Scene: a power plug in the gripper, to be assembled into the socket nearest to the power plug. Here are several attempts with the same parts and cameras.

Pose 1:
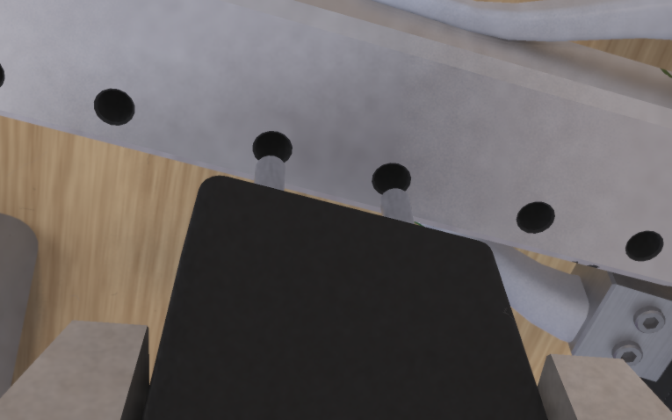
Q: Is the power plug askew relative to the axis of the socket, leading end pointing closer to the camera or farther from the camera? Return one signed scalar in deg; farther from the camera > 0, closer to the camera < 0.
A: 0
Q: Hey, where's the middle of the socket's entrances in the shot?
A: (332, 164)
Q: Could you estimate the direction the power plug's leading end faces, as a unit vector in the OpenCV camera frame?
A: [0.01, -0.49, 0.87]

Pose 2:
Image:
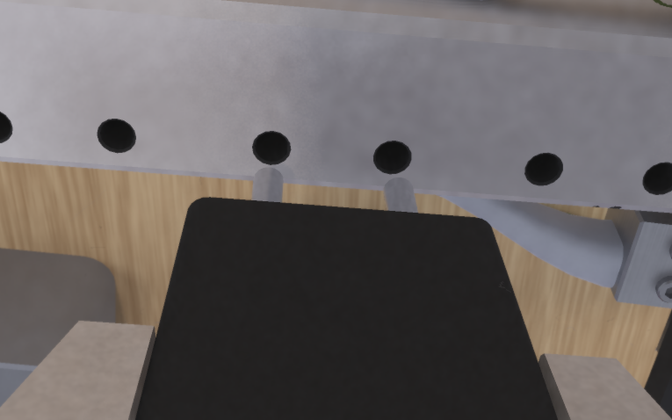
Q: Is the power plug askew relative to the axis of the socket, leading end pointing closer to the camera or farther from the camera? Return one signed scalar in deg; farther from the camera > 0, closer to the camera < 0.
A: 0
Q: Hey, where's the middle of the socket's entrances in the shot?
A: (332, 152)
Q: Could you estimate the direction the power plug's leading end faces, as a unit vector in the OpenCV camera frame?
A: [0.01, -0.49, 0.87]
